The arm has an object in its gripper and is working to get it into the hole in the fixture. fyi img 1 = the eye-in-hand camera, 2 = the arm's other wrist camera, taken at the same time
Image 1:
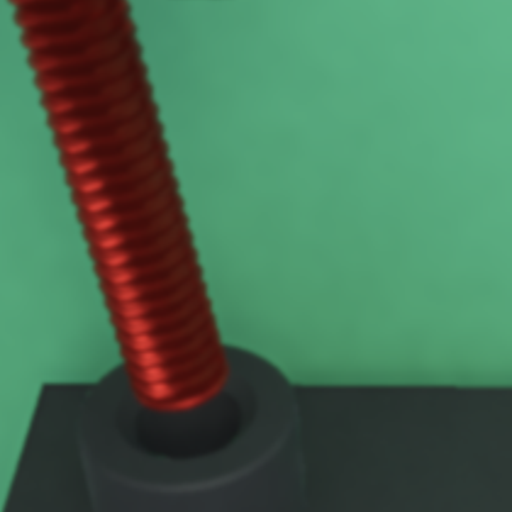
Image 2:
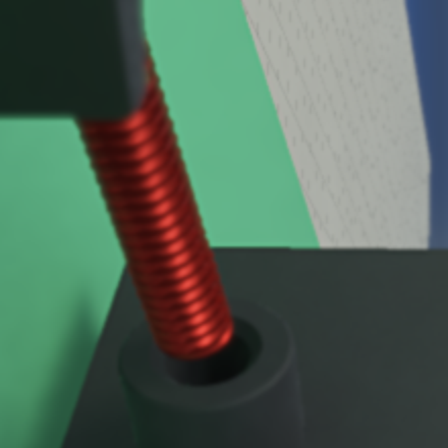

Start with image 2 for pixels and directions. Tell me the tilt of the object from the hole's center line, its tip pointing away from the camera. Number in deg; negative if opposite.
5
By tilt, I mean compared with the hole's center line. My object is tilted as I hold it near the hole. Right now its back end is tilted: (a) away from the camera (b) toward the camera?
b
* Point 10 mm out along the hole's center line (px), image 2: (191, 270)
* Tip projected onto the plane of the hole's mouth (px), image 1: (185, 403)
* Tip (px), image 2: (194, 333)
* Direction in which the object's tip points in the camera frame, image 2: [0.06, 0.65, 0.75]
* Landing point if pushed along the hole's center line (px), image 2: (197, 350)
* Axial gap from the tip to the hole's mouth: 2.2 mm
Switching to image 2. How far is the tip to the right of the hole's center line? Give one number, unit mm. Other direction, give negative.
-0.8
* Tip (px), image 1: (182, 382)
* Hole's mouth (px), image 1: (186, 409)
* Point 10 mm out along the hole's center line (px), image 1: (170, 315)
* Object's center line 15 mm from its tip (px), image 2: (157, 221)
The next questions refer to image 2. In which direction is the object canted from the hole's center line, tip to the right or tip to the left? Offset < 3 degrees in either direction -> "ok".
Right
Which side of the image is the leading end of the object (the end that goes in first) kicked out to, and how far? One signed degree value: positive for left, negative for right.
-5°
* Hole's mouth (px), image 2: (206, 349)
